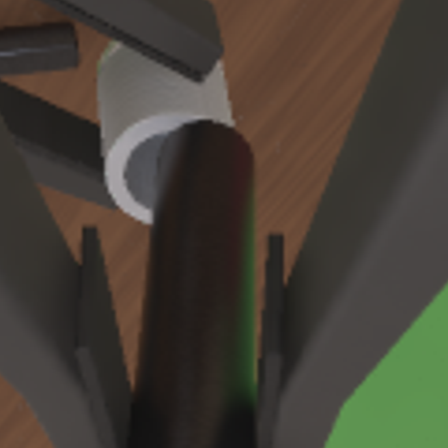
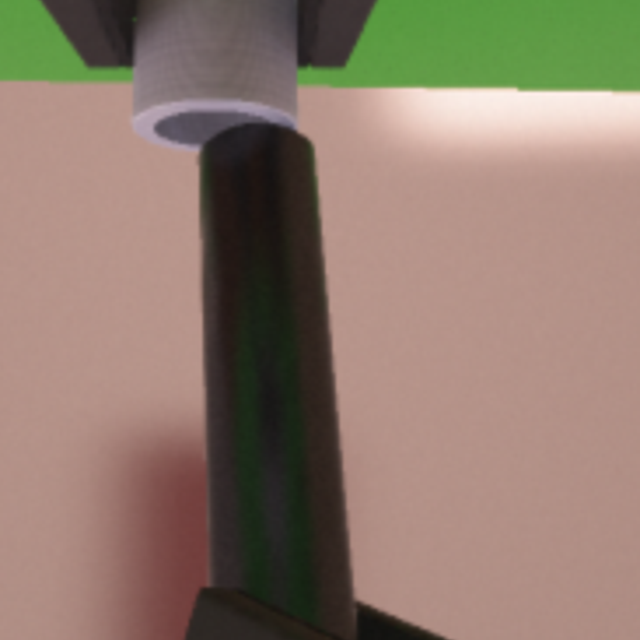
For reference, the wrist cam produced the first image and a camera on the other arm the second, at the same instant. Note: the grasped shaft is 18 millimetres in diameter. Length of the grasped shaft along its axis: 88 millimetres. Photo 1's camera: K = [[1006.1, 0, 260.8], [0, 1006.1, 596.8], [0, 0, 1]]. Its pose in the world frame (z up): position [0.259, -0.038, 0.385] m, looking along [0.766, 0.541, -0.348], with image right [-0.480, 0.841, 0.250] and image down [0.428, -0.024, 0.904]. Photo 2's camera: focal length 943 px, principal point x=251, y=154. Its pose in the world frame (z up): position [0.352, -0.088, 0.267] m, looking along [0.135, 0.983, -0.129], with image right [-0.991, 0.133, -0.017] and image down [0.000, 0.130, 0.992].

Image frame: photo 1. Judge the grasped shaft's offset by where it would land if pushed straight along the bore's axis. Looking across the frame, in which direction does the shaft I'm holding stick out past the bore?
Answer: To the right.
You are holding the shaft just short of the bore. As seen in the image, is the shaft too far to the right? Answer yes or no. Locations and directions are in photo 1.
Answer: Yes
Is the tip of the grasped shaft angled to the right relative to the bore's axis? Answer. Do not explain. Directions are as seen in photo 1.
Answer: yes
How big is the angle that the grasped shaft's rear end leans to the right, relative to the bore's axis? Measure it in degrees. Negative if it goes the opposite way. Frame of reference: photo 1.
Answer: -7
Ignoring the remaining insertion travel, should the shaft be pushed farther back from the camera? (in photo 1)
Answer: Yes.
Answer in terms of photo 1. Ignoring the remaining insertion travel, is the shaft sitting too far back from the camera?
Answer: No.
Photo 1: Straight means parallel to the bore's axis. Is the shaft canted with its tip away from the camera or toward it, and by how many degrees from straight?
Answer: Tip away from the camera, 10°
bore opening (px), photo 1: x=173, y=174
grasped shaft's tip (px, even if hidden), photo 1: x=206, y=163
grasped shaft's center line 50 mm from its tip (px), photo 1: x=197, y=341
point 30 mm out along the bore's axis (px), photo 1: x=191, y=294
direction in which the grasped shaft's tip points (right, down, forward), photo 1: [0.00, -0.81, 0.59]
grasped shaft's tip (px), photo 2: x=256, y=146
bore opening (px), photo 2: x=215, y=129
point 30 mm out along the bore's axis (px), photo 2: x=213, y=330
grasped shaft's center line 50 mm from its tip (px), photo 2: x=275, y=486
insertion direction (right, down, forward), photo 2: [0.00, -0.96, 0.28]
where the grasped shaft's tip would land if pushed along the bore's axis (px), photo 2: x=256, y=135
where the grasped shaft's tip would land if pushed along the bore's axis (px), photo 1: x=205, y=156
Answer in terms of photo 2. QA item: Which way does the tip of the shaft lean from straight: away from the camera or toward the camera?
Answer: The tip leans 12° away from the camera.
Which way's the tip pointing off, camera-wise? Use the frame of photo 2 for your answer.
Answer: Away from the camera.
